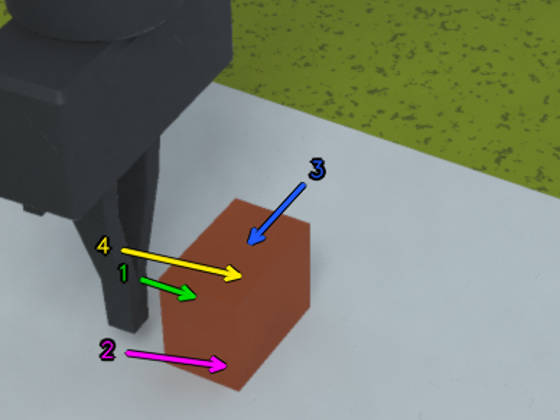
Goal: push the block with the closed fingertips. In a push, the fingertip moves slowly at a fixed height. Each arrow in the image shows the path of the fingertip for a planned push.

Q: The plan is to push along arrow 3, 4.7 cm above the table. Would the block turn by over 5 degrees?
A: No.
